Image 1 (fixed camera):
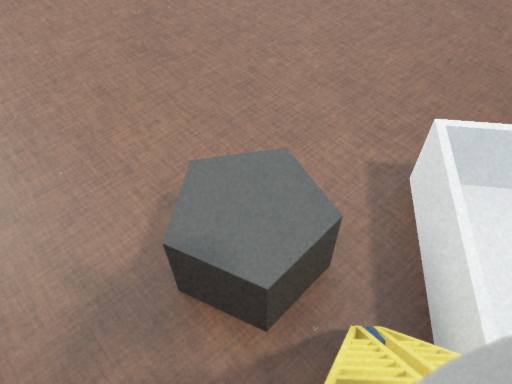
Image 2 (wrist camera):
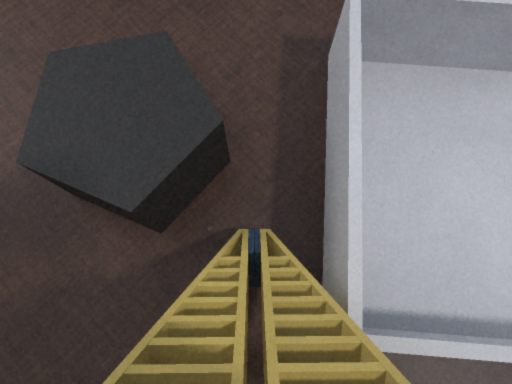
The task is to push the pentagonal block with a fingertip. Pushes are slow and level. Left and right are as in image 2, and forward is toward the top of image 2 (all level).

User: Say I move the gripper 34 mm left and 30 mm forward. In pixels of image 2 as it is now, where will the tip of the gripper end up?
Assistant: (170, 171)

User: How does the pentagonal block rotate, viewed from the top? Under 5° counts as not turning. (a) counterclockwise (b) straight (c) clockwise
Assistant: b

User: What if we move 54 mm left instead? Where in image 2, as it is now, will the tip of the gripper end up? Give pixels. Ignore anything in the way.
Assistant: (111, 245)

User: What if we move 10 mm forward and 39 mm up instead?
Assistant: (254, 189)

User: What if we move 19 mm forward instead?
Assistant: (254, 196)

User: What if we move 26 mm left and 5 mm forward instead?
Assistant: (186, 232)
